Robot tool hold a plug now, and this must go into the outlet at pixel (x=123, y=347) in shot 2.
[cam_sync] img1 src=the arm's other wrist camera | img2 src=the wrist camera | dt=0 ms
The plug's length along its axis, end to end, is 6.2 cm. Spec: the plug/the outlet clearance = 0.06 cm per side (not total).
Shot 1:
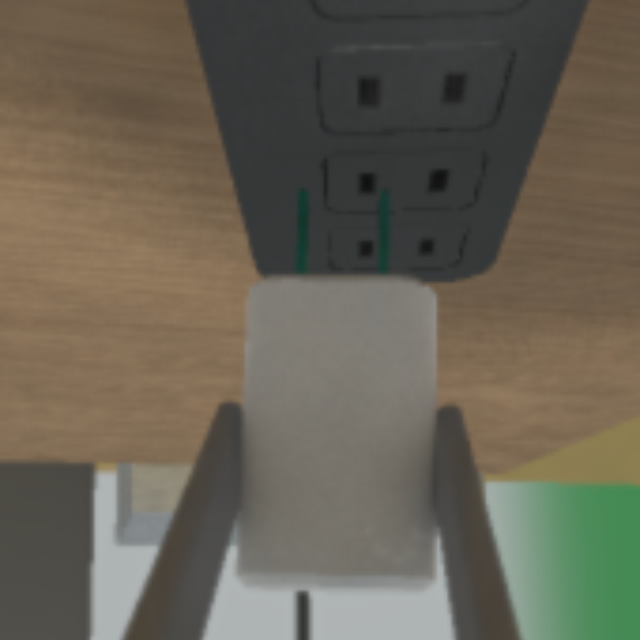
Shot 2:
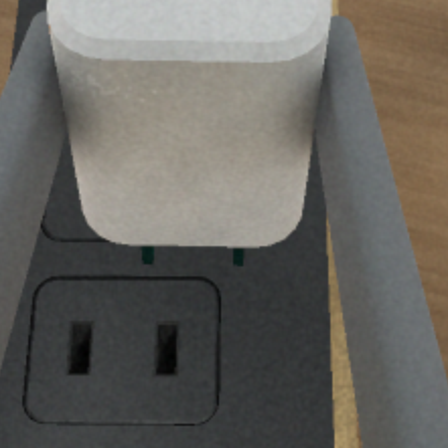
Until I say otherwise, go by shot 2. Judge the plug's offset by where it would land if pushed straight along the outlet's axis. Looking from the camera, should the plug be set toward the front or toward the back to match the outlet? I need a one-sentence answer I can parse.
It should be set toward the front.
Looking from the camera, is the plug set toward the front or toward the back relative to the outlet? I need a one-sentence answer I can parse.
It is set toward the back.
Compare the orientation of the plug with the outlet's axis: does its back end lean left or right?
Right
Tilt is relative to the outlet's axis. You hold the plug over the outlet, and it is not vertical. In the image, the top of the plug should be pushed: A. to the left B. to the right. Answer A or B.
A
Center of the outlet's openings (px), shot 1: (411, 91)
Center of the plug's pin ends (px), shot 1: (344, 197)
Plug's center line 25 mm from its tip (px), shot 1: (340, 348)
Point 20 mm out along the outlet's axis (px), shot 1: (417, 215)
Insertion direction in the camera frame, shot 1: [-0.03, -0.98, 0.21]
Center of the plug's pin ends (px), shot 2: (193, 245)
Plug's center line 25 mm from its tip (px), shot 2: (192, 161)
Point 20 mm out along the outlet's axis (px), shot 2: (107, 294)
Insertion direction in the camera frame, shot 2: [0.06, 0.54, 0.84]
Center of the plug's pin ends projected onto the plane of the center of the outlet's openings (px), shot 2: (197, 277)
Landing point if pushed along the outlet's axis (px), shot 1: (342, 133)
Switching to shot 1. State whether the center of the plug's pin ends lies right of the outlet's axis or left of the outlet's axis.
Left
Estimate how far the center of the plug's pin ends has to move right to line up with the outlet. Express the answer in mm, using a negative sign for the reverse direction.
11.1
